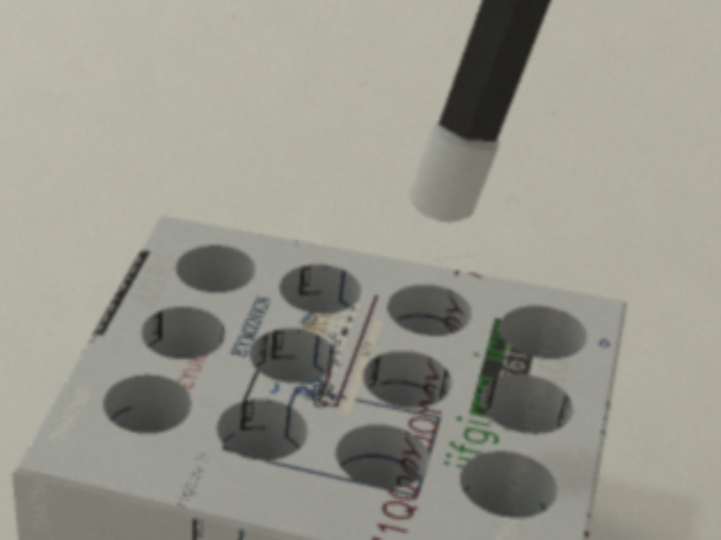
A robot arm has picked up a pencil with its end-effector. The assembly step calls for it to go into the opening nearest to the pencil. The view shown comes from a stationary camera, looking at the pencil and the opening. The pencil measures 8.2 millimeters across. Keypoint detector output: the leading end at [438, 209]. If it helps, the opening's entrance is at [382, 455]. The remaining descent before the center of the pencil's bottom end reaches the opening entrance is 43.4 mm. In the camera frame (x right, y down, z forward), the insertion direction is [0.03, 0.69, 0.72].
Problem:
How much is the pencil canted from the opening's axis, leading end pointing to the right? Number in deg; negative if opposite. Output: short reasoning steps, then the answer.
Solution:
Leading end at [438, 209]
20 mm back along its center line: [496, 52]
If it were straight, that would be at [465, 58]
The difference has a component of 29.6 px to the right
At about 9.11 px/mm, that's 29.6 / 9.11 = 3.2 mm
Its rear end leans asin(3.2 / 20) = 9° that way, so its leading end points to the left
=> -9
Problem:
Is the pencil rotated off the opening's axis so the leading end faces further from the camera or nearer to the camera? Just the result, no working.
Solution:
nearer
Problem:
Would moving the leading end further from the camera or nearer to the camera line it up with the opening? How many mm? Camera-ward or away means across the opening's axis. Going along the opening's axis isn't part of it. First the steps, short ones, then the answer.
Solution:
Leading end at [438, 209], opening at [382, 455]
Gap along the axis ≈ 43.4 mm
Pushed straight in, it lands at [392, 463]
Its miss has a component of 6.0 px nearer to the camera
Scale that way ≈ 4.71 px/mm
Offset = 6.0 / 4.71 = 1.3 mm
=> further, 1.3 mm
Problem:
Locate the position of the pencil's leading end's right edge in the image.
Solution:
[463, 216]
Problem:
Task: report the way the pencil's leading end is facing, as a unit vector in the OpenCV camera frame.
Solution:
[-0.17, 0.75, 0.64]
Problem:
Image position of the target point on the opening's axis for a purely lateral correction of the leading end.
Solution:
[425, 202]
